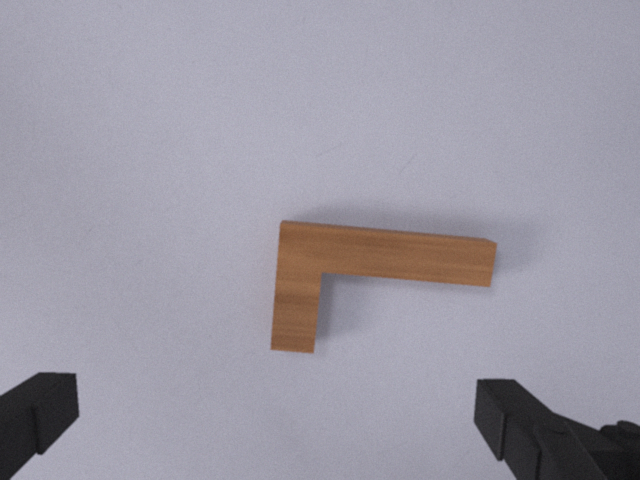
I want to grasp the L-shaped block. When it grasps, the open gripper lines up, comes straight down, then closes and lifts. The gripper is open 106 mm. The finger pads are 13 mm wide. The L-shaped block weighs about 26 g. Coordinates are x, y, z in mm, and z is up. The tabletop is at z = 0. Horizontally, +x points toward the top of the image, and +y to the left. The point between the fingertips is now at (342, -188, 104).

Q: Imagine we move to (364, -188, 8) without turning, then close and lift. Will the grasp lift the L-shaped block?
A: No

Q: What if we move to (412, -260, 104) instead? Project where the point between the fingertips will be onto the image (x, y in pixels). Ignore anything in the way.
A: (572, 128)
